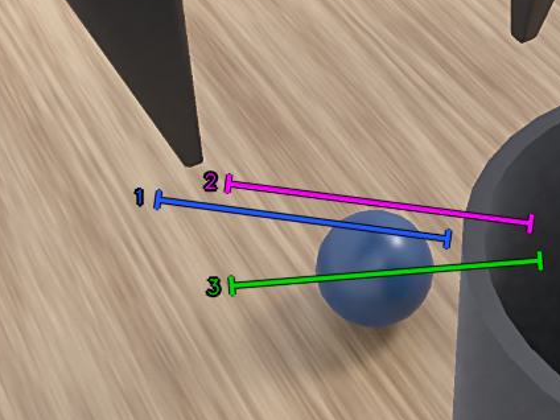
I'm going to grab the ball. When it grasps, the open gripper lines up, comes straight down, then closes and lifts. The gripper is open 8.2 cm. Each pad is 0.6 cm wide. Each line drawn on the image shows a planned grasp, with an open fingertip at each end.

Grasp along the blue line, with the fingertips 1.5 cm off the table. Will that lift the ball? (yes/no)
no
